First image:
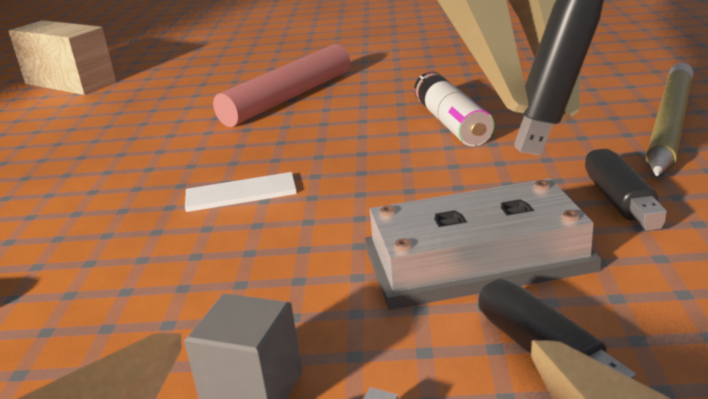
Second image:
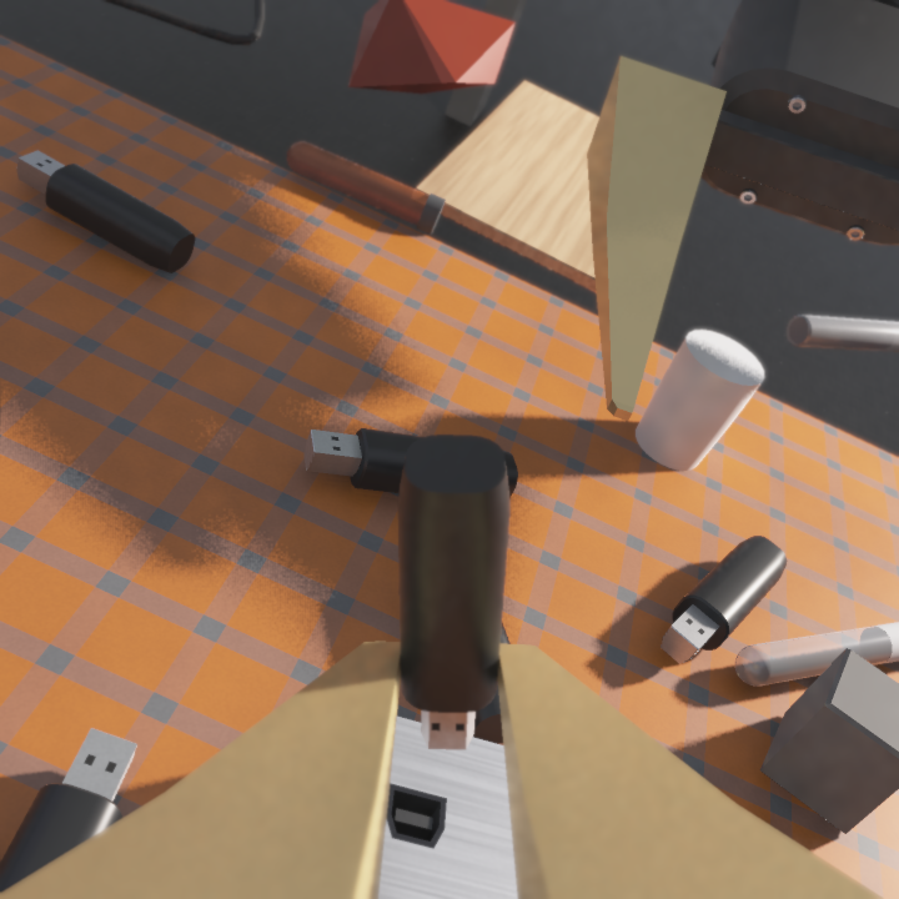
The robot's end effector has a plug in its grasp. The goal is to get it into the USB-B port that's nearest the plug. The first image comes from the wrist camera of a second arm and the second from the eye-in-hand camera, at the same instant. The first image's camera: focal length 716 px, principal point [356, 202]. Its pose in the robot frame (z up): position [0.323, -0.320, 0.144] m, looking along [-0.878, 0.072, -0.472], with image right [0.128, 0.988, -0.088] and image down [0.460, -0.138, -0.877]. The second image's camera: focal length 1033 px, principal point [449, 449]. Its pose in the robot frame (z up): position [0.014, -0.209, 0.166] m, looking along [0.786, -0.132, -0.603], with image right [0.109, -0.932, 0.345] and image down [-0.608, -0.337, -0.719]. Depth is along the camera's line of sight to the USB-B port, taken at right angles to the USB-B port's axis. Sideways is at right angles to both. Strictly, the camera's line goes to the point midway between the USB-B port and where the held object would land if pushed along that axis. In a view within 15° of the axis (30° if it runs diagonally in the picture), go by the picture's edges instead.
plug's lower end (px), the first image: [525, 149]
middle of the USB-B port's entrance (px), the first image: [515, 207]
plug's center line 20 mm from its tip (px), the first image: [546, 93]
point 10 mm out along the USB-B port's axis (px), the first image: [516, 181]
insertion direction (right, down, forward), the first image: [0.09, 0.88, 0.47]
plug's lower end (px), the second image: [447, 730]
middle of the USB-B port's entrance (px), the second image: [415, 816]
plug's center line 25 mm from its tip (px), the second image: [450, 618]
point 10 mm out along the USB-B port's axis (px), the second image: [436, 784]
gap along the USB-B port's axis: 2.2 cm
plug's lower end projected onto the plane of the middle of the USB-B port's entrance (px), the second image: [401, 805]
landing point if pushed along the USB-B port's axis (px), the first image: [524, 207]

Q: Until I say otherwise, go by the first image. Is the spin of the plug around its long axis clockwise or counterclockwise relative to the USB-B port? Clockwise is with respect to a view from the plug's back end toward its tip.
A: counterclockwise

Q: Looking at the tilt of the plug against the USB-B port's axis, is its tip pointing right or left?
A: left

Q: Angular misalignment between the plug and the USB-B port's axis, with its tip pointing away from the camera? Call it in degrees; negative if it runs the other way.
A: -7

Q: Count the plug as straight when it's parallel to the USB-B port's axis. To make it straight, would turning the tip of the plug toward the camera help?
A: No

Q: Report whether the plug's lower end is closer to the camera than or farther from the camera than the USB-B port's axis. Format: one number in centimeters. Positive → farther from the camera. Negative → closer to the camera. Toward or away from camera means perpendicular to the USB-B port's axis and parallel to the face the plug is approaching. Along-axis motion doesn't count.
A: 0.0

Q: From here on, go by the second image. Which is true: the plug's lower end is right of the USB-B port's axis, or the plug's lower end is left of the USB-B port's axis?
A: left

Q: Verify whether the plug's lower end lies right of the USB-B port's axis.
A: no
